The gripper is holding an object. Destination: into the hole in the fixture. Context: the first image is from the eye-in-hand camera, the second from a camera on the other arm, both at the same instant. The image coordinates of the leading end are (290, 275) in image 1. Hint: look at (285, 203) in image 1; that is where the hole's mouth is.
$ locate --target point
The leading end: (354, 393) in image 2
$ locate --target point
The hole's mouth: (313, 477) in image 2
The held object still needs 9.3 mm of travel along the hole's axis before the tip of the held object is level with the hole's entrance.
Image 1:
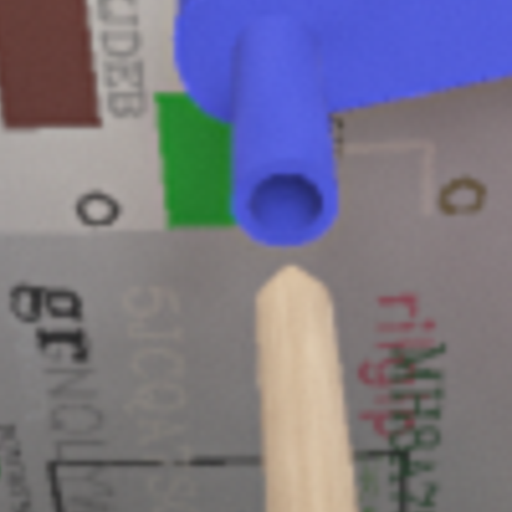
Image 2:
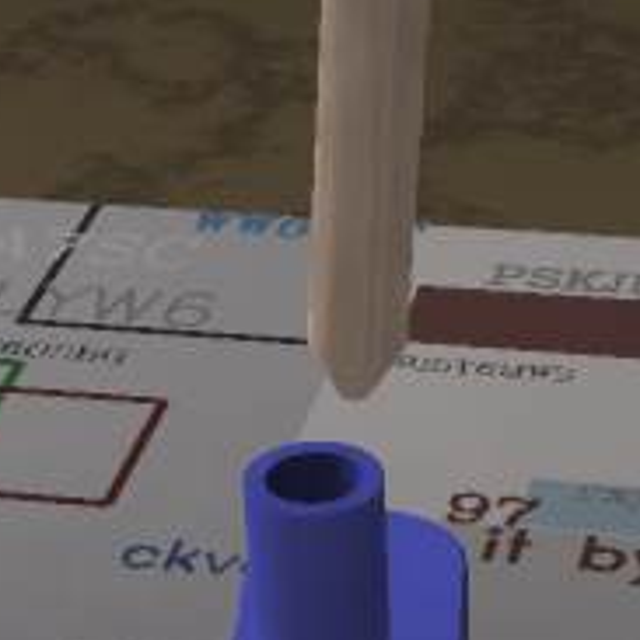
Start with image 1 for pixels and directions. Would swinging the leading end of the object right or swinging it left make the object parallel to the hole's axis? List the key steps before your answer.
Leading end at (290, 275)
30 mm back along its center line: (307, 462)
If it were straight, that would be at (299, 447)
The difference has a component of 8.1 px right
At about 9.77 px/mm, that's 8.1 / 9.77 = 0.8 mm
Its back end leans asin(0.8 / 30) = 2° that way, so its leading end points left
=> Right

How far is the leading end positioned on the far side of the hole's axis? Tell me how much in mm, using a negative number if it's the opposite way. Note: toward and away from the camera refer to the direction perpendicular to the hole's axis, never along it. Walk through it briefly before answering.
Image 1: leading end at (290, 275), hole at (285, 203)
Image 2: leading end at (354, 393), hole at (313, 477)
Let g be the gap along the axis, d the offset away from image 1's camera, and s the offset to the right in image 1
s ≈ 0.1 mm
In image 1 it looks 8.7 mm out along the axis: 0.55 g + 0.83 d = 8.7
In image 2 it looks 7.4 mm out along the axis: 0.85 g - 0.13 d + 0.5 s = 7.4
Solving: g = 9.3 mm, d = 4.3 mm
=> 4.3

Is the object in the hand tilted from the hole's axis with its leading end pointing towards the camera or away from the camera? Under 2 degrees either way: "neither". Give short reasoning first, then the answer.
Leading end at (290, 275)
30 mm back along its center line: (307, 462)
If it were straight, that would be at (299, 447)
The difference has a component of 16.3 px away from the camera
At about 6.73 px/mm, that's 16.3 / 6.73 = 2.4 mm
Its back end leans asin(2.4 / 30) = 5° that way, so its leading end points towards the camera
=> Towards
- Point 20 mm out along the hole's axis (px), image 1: (291, 301)
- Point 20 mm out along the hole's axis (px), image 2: (302, 286)
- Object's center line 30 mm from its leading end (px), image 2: (371, 82)
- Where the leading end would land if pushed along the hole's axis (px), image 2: (357, 480)
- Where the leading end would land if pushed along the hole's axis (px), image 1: (287, 231)
